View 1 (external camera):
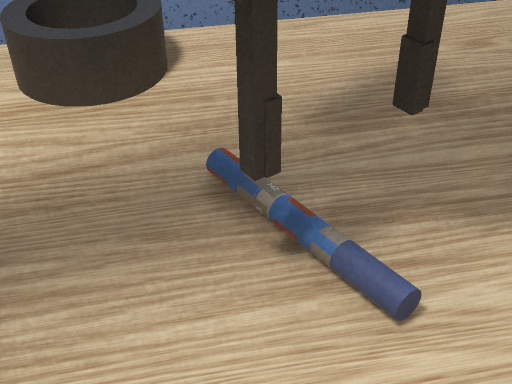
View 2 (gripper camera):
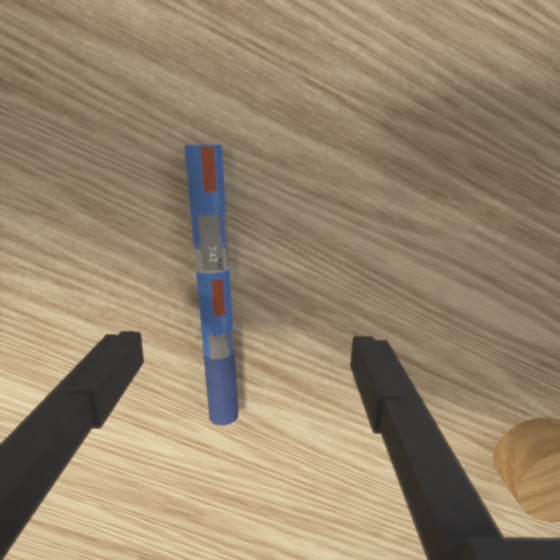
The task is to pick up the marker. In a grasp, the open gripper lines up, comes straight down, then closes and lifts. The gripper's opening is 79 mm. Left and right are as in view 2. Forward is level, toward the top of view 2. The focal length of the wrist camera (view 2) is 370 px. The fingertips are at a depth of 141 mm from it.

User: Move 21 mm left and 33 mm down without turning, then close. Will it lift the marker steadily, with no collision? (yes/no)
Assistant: no

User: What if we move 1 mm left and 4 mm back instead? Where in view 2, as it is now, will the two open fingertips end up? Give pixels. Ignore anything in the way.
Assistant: (141, 356) and (347, 360)

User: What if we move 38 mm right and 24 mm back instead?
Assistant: (246, 400) and (442, 404)

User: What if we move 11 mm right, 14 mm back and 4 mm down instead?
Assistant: (177, 373) and (373, 377)

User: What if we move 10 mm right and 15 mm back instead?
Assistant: (172, 381) and (372, 385)

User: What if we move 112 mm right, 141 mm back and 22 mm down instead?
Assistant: (387, 552) and (527, 554)

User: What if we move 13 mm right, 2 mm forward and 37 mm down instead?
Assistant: (197, 305) and (364, 308)
